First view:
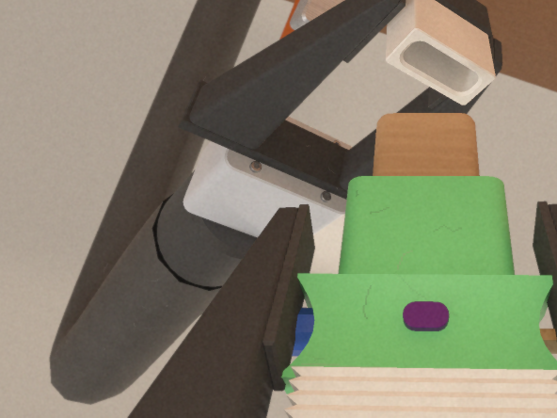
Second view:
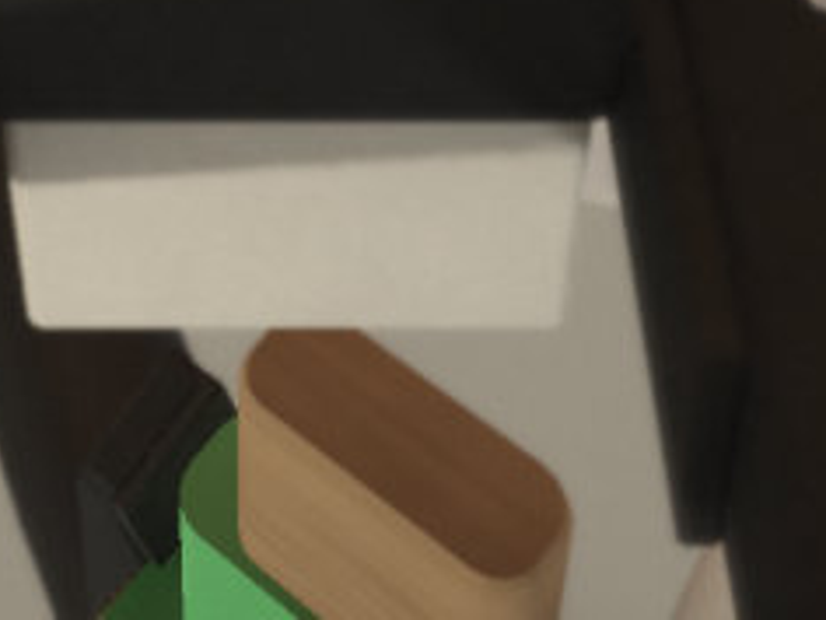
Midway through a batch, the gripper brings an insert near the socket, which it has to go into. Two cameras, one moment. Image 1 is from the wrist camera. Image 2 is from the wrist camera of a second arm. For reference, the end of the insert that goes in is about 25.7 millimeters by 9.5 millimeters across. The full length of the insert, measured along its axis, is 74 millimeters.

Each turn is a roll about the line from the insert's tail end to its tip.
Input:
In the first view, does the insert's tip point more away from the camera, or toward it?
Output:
away
